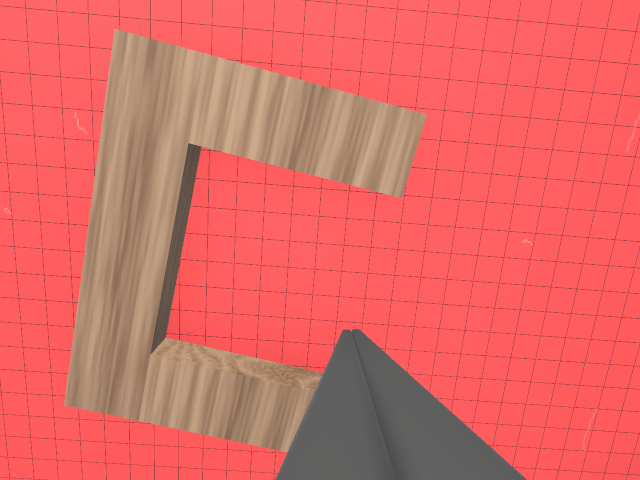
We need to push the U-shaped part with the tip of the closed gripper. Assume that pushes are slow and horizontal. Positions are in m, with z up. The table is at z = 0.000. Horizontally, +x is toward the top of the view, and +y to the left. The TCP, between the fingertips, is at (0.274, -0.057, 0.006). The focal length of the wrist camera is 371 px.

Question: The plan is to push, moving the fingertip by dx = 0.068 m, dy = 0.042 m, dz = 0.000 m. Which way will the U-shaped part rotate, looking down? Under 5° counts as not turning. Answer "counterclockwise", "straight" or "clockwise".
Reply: counterclockwise

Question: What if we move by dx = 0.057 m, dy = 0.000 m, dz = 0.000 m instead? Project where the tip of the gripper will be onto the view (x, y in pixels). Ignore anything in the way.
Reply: (354, 146)

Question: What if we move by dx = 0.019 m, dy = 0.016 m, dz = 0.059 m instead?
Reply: (271, 426)

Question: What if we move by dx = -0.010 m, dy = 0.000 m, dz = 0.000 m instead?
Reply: (350, 377)
